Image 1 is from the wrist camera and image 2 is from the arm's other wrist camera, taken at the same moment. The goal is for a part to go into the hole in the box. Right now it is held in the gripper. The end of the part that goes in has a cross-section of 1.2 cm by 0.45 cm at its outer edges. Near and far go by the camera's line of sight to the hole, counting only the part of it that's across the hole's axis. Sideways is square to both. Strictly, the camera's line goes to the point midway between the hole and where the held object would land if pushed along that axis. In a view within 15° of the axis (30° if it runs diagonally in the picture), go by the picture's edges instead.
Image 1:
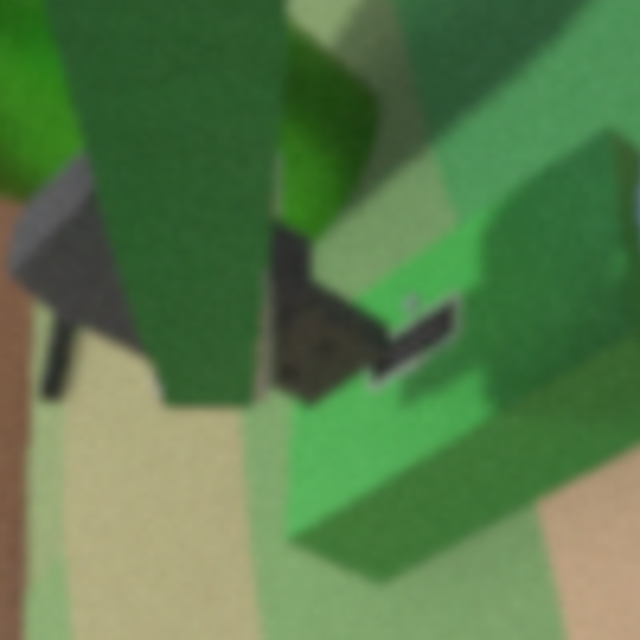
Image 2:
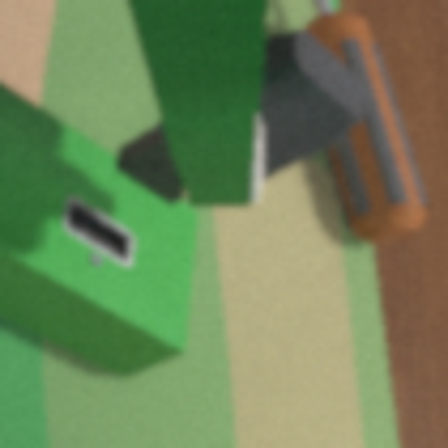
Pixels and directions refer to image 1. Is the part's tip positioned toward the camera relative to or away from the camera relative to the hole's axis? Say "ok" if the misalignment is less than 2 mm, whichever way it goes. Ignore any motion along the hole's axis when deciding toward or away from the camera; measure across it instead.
Toward
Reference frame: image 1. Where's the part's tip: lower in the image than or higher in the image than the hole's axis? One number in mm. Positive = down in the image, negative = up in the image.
+5.5
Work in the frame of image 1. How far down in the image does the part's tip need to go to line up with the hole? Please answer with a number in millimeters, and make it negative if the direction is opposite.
-5.5
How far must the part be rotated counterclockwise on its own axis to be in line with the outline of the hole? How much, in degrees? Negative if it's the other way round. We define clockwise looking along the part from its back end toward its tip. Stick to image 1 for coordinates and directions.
-1
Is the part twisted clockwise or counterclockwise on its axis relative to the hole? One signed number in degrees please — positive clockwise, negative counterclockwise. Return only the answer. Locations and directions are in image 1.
-1
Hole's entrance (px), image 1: (413, 341)
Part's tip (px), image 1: (350, 367)
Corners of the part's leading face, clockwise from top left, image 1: (312, 377), (391, 322), (391, 356), (311, 411)
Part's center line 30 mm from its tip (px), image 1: (104, 234)
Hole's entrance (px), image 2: (99, 231)
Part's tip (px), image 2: (143, 177)
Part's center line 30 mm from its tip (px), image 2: (297, 92)
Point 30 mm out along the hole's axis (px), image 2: (247, 150)
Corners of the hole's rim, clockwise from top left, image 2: (71, 199), (131, 237), (127, 263), (66, 226)
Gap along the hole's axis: 7.8 mm
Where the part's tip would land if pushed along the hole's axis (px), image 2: (109, 197)
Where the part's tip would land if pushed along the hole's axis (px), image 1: (407, 399)
